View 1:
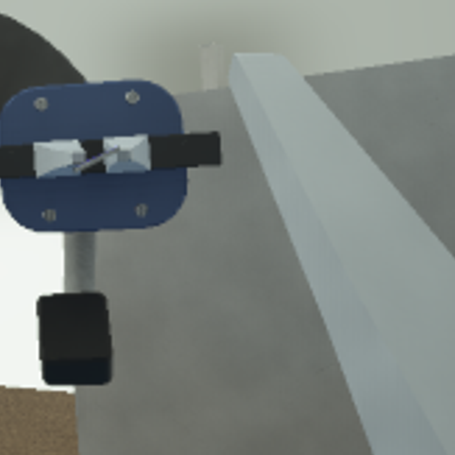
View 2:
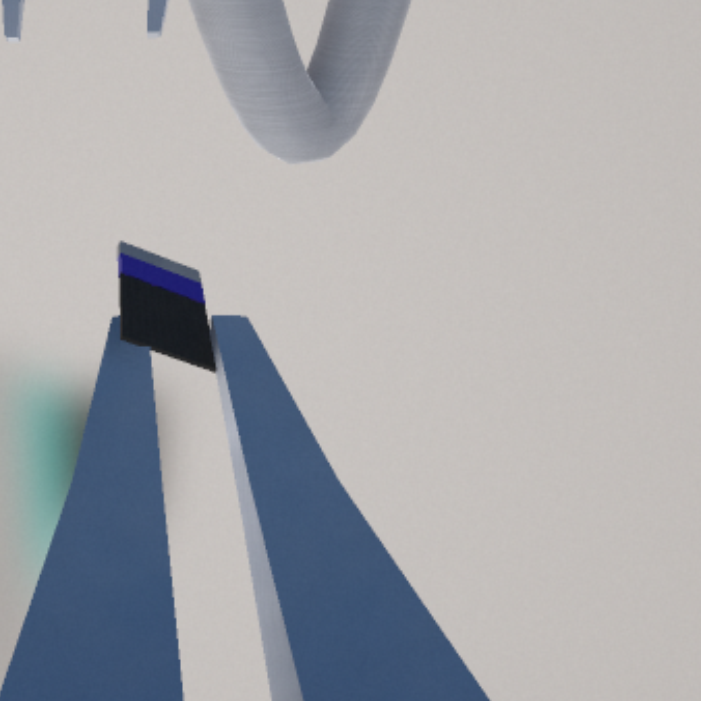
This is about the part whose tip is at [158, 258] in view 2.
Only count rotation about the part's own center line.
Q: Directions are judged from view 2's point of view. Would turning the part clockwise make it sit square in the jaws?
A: no
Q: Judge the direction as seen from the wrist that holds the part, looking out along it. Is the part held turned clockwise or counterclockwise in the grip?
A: clockwise
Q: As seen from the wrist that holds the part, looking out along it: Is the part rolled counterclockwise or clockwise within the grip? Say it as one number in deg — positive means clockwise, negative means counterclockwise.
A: +23
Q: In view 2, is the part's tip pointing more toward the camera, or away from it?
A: away
